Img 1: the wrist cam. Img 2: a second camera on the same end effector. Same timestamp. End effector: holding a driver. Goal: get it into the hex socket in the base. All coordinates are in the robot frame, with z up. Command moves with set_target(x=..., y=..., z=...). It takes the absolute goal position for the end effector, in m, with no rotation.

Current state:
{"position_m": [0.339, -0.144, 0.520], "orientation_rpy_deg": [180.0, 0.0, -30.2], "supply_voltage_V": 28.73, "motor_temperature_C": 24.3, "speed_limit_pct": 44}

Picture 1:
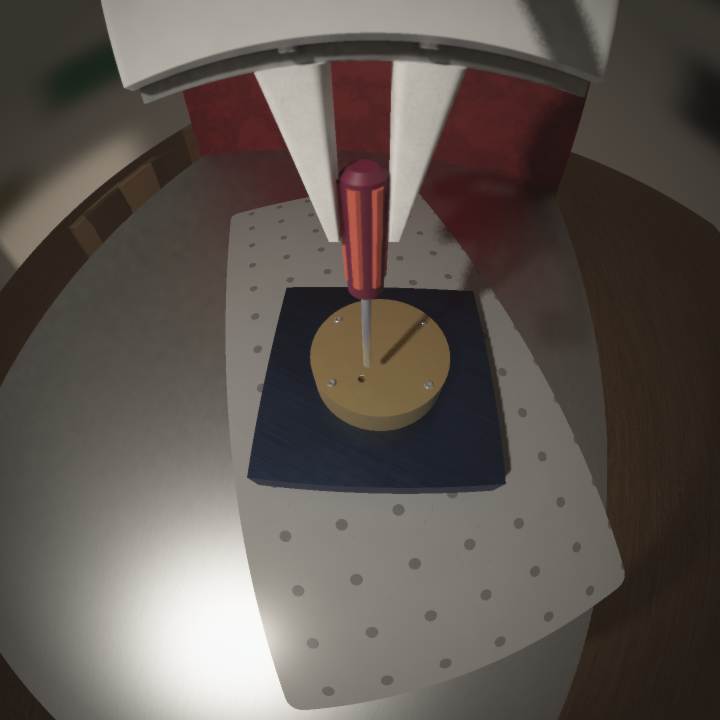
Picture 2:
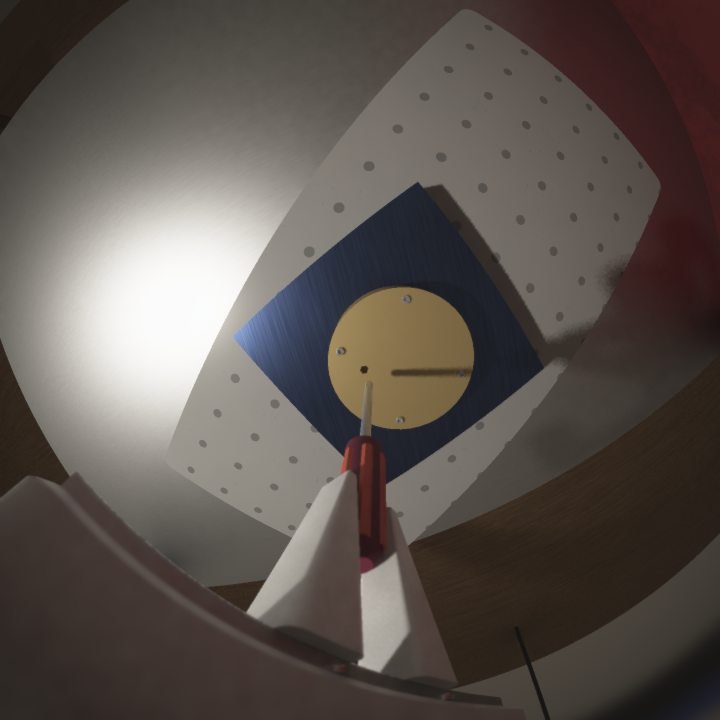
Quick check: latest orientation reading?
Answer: [180.0, 0.0, -30.2]
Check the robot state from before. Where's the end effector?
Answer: [0.339, -0.144, 0.520]
